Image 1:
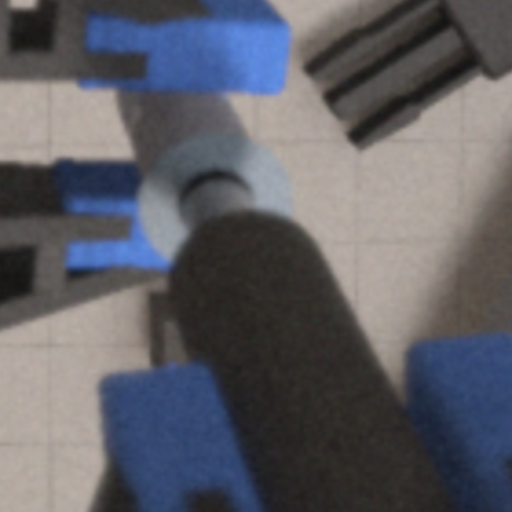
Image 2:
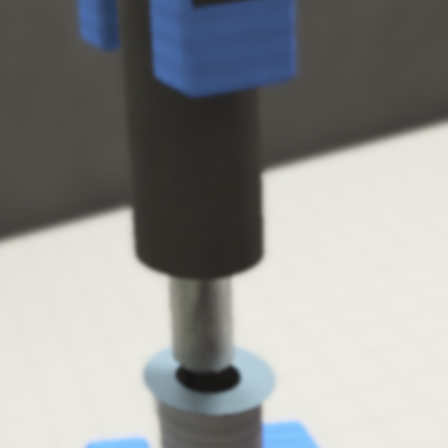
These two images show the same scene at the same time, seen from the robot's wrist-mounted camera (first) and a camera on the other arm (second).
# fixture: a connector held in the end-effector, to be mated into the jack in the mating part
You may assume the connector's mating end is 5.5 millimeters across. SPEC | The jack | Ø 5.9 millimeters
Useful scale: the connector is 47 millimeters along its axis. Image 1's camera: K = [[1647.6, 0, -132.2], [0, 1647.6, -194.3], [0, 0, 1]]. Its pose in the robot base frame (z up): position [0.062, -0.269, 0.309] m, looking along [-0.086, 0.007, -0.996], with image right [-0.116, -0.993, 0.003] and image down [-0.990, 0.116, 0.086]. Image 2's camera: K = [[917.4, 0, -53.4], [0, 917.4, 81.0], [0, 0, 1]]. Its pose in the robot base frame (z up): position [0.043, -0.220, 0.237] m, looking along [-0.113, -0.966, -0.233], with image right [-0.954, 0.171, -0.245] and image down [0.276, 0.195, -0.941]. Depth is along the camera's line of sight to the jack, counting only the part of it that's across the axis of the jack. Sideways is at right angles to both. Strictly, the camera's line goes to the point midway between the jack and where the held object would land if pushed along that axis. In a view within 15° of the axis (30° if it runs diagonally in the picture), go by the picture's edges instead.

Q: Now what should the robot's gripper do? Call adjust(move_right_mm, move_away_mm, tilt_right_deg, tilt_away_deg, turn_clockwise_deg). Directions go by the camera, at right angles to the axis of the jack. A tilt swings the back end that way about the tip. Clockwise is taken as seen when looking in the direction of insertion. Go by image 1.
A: adjust(0.1, 0.5, 0, 0, 0)

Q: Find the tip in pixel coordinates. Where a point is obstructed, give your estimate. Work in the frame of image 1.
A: (216, 209)

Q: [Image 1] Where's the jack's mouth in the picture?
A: (215, 204)

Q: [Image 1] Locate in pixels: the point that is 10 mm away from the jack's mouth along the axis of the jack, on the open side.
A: (244, 269)

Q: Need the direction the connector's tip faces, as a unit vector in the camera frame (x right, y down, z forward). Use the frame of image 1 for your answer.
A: [0.01, -0.22, 0.98]

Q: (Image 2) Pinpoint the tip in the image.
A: (203, 362)

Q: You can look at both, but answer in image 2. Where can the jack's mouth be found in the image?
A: (207, 375)

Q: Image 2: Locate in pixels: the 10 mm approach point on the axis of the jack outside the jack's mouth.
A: (202, 275)

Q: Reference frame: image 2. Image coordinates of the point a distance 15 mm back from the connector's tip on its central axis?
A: (196, 208)

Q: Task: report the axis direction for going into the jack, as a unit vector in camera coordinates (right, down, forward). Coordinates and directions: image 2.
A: [0.11, 0.96, 0.24]

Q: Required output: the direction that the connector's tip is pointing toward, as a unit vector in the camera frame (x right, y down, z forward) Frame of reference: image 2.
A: [0.11, 0.96, 0.25]

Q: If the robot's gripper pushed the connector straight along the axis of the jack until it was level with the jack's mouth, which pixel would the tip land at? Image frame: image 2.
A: (204, 378)

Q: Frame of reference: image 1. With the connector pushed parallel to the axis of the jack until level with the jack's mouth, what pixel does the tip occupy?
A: (212, 199)

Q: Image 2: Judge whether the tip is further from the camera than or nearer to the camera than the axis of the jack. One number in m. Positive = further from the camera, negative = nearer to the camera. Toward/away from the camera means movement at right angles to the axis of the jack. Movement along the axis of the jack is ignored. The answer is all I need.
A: -0.0004
